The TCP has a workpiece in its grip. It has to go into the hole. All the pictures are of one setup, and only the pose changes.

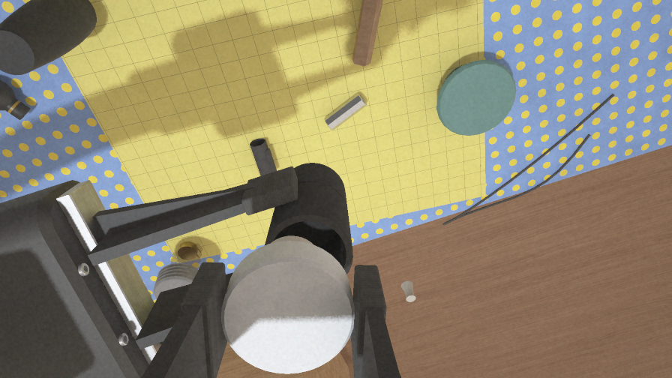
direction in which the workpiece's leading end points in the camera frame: [-0.07, -0.29, 0.95]

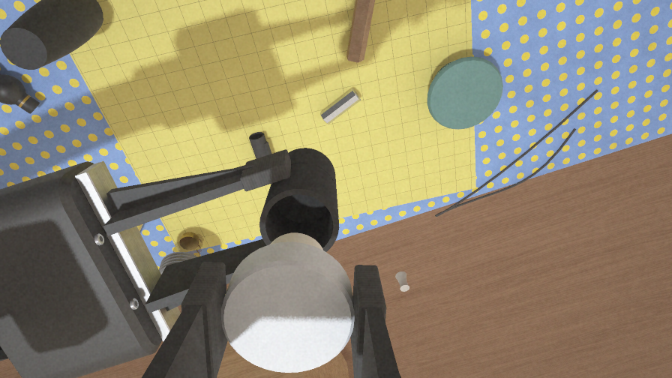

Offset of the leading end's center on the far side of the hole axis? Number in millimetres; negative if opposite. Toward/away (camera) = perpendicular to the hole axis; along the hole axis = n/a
0.0
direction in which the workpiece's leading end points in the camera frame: [-0.02, -0.34, 0.94]

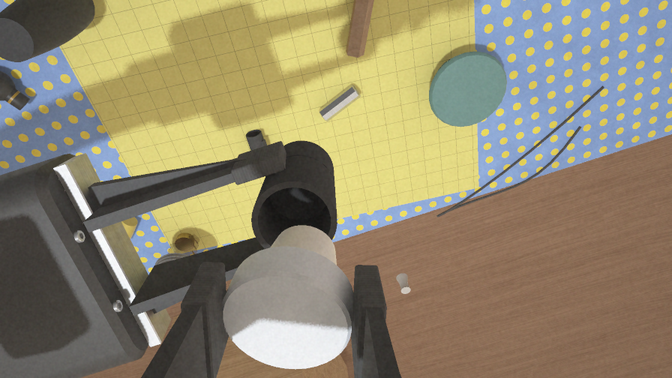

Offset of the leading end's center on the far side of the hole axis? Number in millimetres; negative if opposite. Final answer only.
2.7
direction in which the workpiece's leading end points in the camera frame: [0.10, -0.48, 0.87]

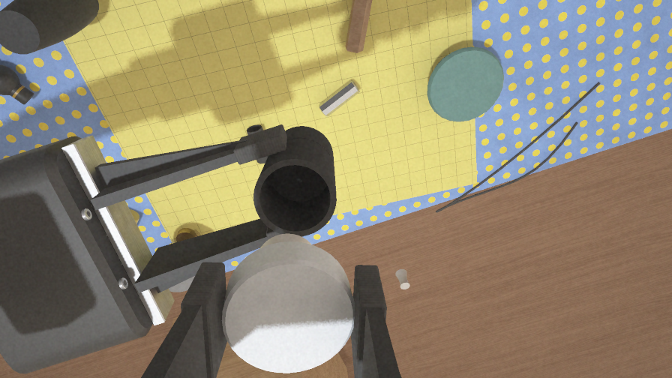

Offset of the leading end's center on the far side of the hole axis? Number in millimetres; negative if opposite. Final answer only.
14.1
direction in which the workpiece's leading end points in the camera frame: [-0.13, -0.33, 0.94]

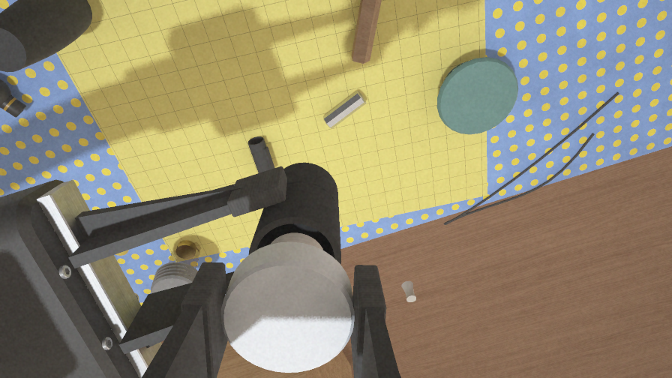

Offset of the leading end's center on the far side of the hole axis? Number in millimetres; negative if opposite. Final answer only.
0.1
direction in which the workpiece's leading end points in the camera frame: [-0.02, -0.34, 0.94]

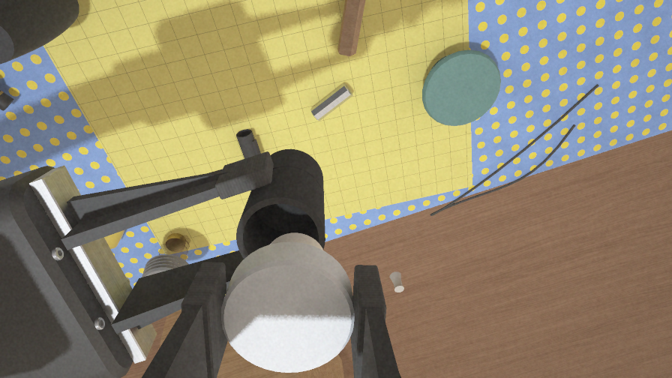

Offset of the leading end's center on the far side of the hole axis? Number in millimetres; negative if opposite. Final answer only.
2.9
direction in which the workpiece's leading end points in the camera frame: [-0.02, -0.34, 0.94]

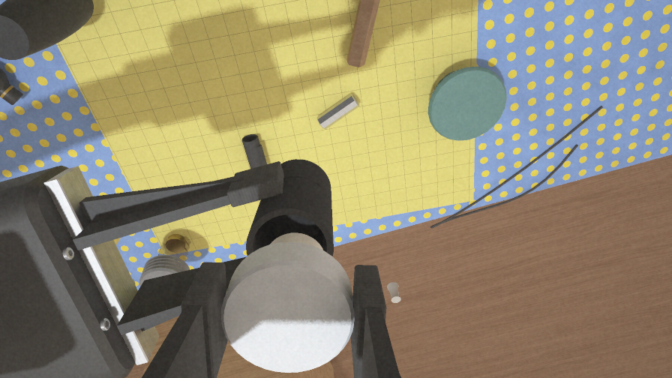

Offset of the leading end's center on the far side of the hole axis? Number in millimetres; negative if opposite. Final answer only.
-1.2
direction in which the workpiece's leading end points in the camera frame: [-0.02, -0.34, 0.94]

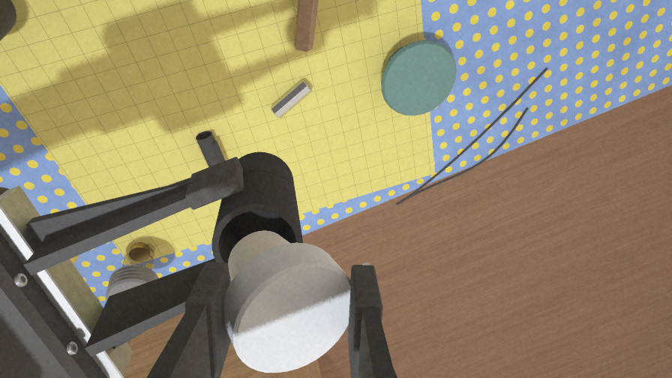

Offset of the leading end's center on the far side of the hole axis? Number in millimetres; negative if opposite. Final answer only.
-0.2
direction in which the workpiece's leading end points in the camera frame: [-0.46, -0.39, 0.79]
